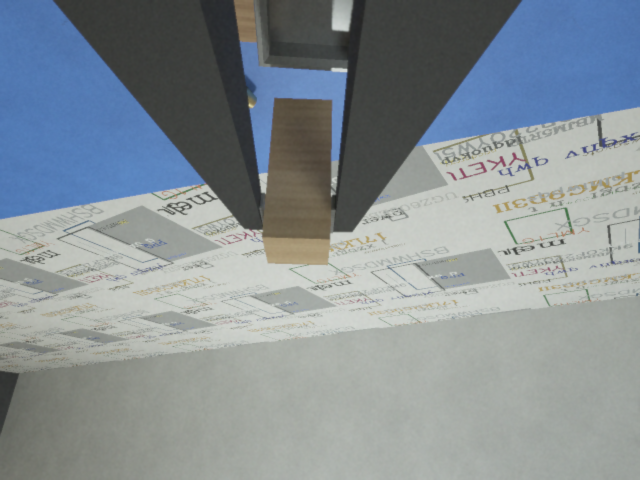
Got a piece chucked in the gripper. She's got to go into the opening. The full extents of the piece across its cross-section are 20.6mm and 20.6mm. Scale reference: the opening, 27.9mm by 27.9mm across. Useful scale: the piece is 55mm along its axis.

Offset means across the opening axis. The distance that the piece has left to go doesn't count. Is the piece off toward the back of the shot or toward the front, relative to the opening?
Toward the back

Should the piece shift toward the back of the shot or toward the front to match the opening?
Toward the front

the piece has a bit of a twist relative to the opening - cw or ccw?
ccw

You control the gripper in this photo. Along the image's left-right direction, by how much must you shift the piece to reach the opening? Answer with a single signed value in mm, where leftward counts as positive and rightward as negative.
-0.8 mm

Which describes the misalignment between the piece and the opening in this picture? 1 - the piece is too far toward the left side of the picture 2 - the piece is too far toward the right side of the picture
1

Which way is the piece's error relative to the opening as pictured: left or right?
Left
